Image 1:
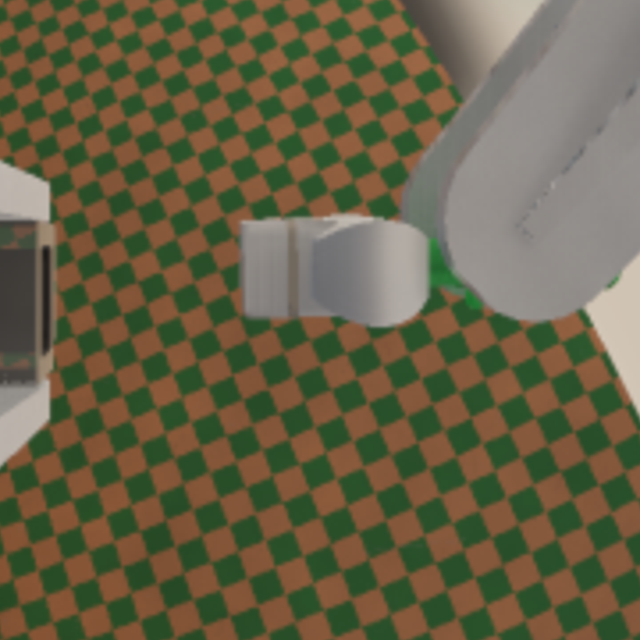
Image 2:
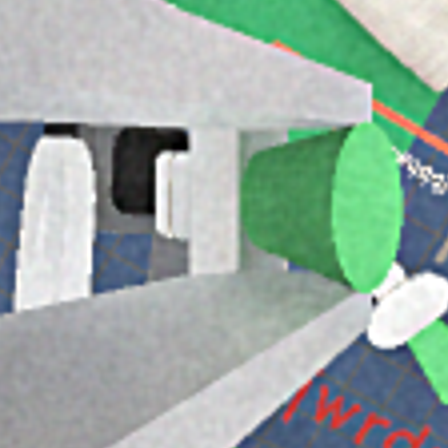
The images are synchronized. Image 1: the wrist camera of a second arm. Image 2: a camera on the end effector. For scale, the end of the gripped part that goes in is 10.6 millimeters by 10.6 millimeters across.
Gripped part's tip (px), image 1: (242, 268)
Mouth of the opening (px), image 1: (46, 300)
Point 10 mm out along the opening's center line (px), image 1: (132, 300)
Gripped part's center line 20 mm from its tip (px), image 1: (415, 262)
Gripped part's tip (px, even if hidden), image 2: (193, 193)
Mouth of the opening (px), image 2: (153, 171)
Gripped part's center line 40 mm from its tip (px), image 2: (354, 206)
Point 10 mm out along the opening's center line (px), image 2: (181, 171)
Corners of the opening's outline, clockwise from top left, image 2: (116, 127), (193, 133), (189, 215), (112, 211)
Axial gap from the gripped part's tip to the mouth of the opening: 23 mm
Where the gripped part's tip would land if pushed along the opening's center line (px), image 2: (127, 192)
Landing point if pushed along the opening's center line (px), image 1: (43, 268)

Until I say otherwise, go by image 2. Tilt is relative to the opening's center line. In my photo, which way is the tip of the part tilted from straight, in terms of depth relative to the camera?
Away from the camera

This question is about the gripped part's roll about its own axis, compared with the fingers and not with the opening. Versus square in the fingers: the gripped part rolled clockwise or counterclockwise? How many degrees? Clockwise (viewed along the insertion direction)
0.0 deg

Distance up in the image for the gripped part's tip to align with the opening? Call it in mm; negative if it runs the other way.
3

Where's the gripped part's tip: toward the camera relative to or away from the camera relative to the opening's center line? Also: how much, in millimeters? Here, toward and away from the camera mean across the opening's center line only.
Toward, 4 mm

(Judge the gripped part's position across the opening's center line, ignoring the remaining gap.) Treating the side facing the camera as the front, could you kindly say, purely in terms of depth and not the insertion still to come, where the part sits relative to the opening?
In front of it

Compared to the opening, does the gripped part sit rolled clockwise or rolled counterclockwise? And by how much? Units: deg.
Counterclockwise, 3.5 deg
